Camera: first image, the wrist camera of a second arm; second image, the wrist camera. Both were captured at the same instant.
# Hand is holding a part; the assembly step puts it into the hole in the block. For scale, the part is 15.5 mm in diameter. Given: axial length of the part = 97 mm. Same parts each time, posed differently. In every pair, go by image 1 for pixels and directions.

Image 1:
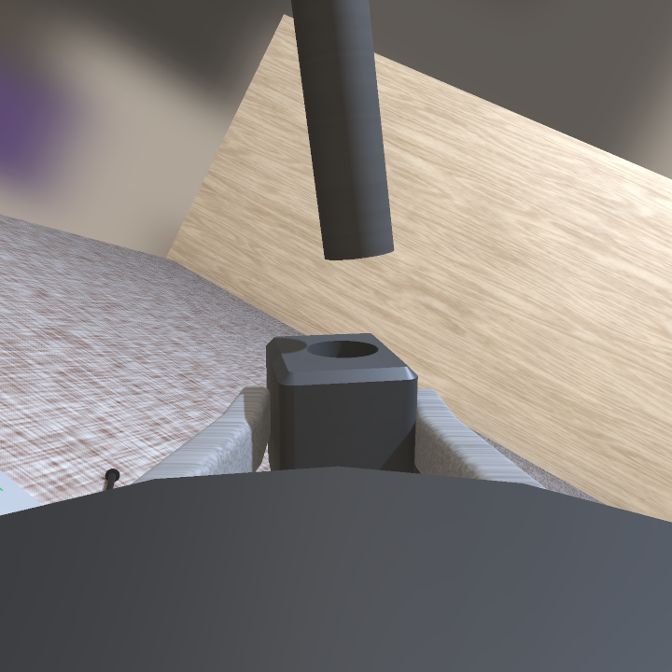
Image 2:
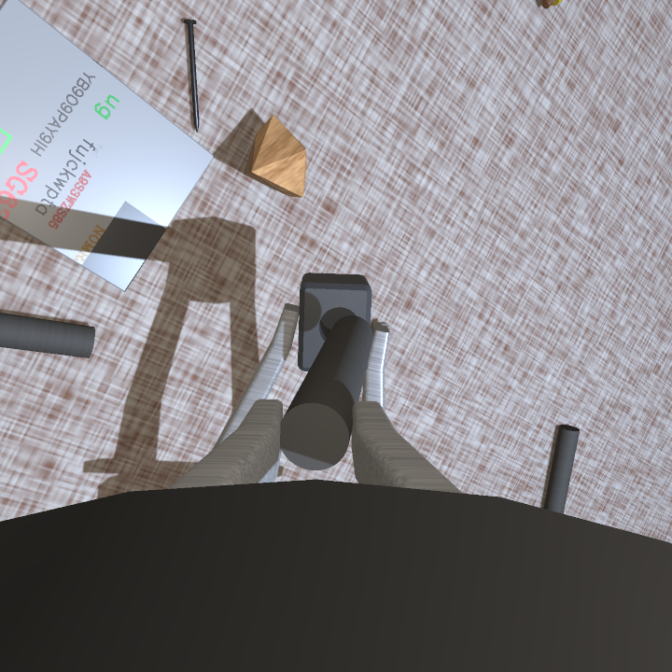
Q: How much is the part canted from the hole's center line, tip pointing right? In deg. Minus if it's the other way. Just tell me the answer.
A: 7
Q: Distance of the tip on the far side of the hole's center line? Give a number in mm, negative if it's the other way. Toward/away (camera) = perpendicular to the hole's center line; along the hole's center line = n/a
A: 2.2
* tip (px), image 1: (359, 254)
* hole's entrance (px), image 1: (342, 348)
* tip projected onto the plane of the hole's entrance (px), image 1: (358, 346)

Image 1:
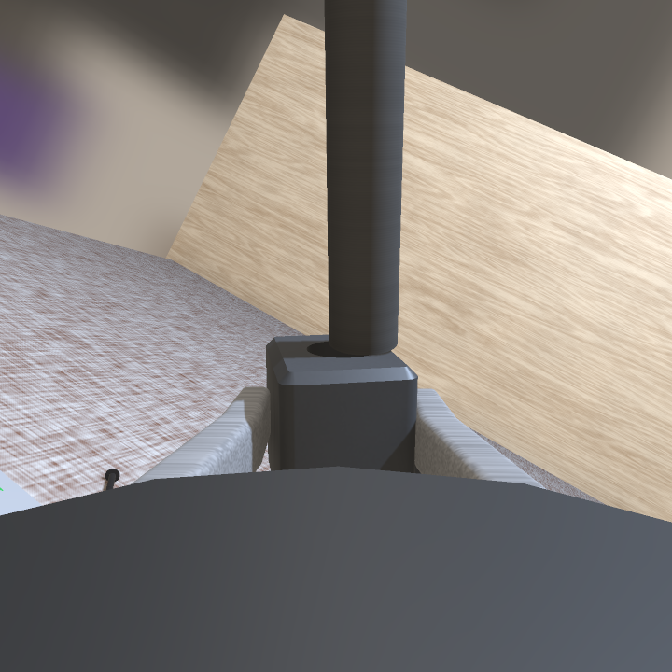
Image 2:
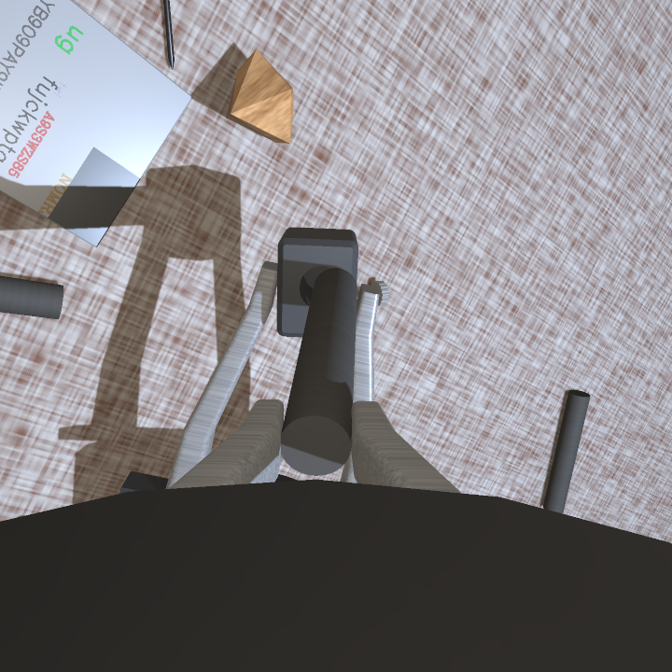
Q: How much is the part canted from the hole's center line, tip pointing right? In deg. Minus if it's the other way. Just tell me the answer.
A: 0
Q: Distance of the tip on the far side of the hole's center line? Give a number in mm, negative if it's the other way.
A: 1.3
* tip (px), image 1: (363, 342)
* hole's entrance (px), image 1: (342, 348)
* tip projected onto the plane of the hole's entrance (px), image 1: (363, 347)

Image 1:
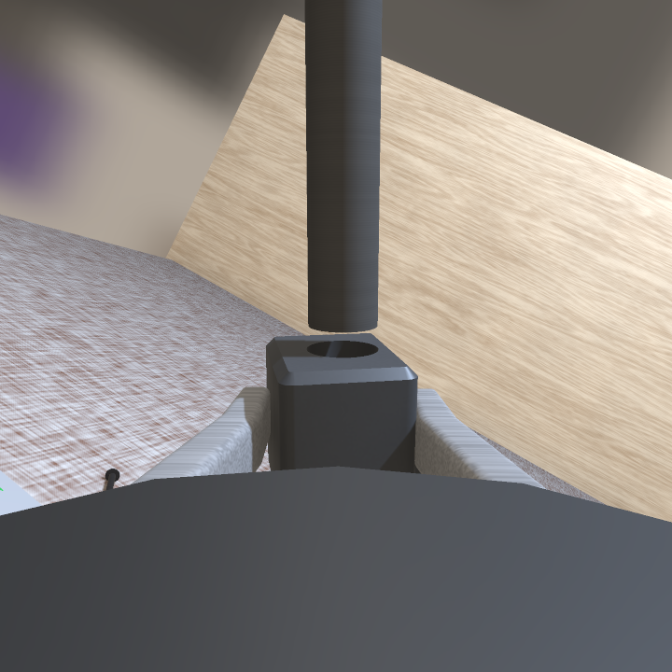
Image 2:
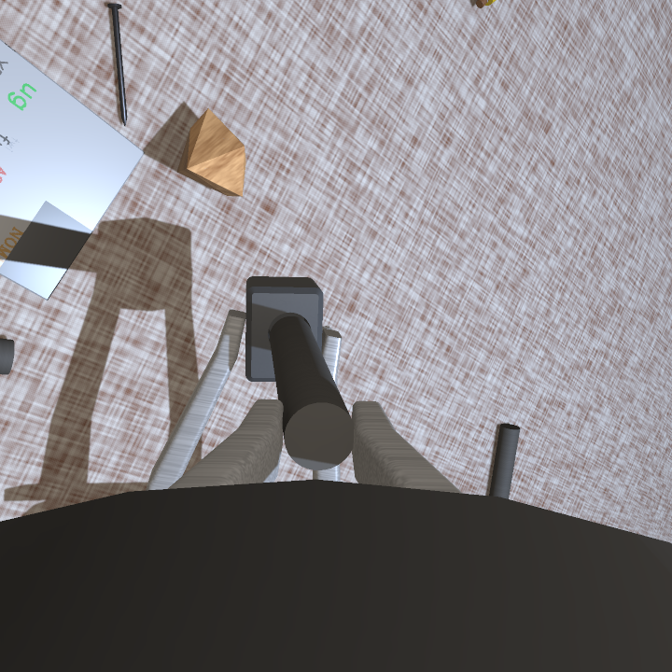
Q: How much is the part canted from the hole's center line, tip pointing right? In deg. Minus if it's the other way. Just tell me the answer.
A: 0
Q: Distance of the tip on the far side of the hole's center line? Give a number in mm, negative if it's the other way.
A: 0.0
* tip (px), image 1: (342, 325)
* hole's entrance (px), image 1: (342, 348)
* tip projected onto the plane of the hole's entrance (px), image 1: (342, 348)

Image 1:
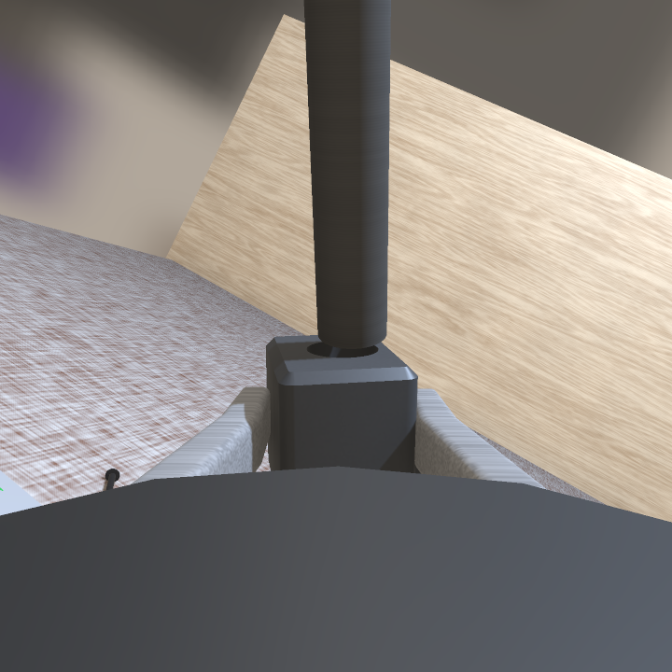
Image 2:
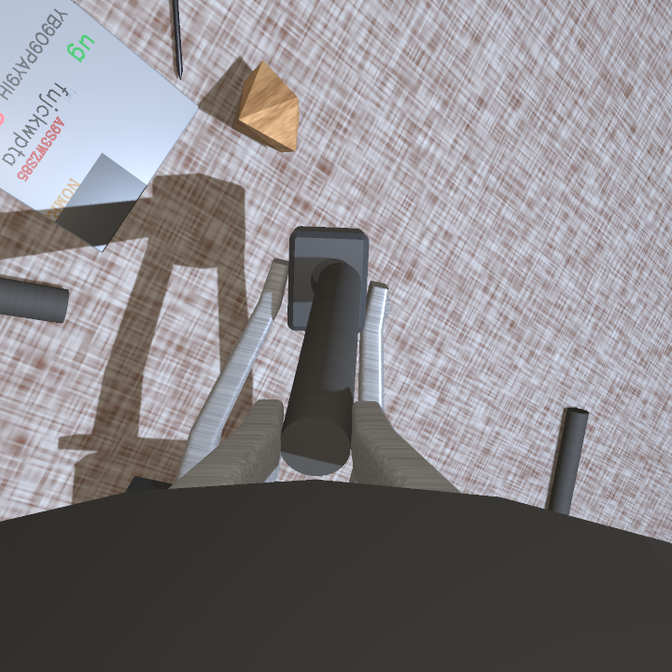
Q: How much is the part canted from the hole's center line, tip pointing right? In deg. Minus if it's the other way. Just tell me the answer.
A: 1
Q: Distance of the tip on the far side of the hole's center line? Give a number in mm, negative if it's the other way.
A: 0.2
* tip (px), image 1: (352, 333)
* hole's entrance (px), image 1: (342, 348)
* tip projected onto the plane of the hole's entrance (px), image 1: (352, 348)

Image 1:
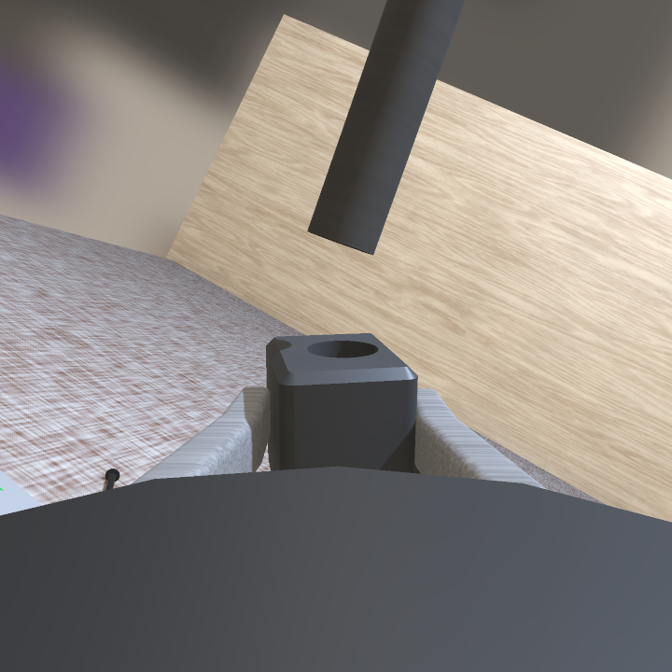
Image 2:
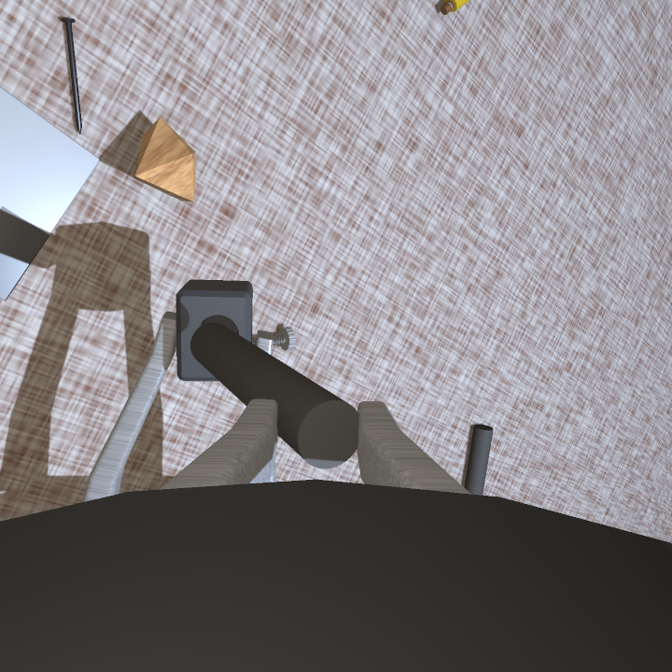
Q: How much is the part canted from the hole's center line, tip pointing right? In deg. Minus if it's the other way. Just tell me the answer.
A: -19
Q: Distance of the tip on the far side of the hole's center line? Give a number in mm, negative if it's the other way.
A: 2.1
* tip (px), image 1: (340, 243)
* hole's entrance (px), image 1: (342, 348)
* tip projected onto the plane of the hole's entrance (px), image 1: (339, 346)
